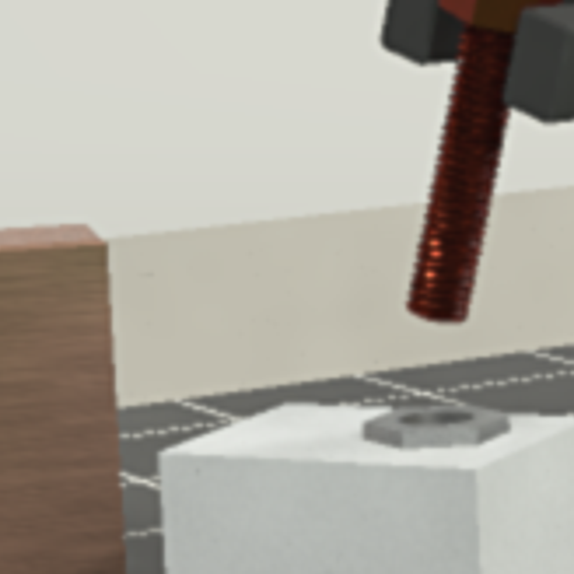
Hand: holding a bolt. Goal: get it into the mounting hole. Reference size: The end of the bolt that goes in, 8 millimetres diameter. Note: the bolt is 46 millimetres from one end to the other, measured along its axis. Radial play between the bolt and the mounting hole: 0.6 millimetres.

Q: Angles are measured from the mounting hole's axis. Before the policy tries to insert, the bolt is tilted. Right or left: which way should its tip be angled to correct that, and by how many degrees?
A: Right, 13 degrees

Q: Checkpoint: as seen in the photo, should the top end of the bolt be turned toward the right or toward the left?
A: left

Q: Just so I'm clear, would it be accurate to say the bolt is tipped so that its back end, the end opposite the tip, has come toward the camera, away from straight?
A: Yes

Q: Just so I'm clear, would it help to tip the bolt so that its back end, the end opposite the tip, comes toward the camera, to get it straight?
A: No

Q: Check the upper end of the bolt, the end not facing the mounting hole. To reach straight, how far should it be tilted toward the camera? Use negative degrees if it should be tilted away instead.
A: -11°
